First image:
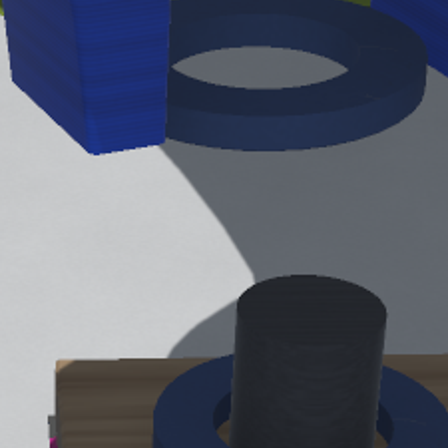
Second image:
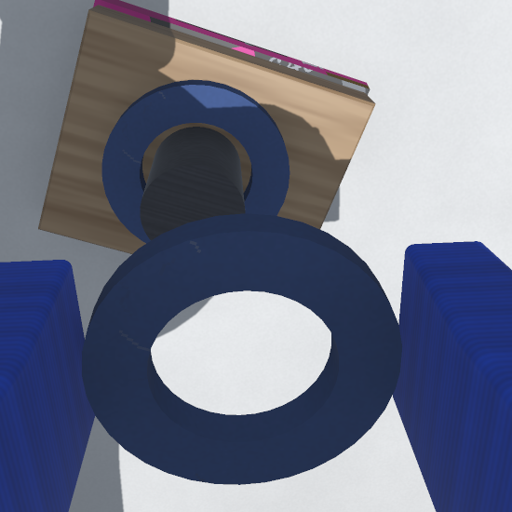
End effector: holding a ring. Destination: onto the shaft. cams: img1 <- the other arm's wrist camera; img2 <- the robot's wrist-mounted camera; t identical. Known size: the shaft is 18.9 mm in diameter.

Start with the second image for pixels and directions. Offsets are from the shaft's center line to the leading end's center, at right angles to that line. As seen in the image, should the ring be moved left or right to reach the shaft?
Left
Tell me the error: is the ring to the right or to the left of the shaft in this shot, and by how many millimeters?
To the right, 8 millimeters
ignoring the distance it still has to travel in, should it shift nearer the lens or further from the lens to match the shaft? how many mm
nearer the lens, 3 mm
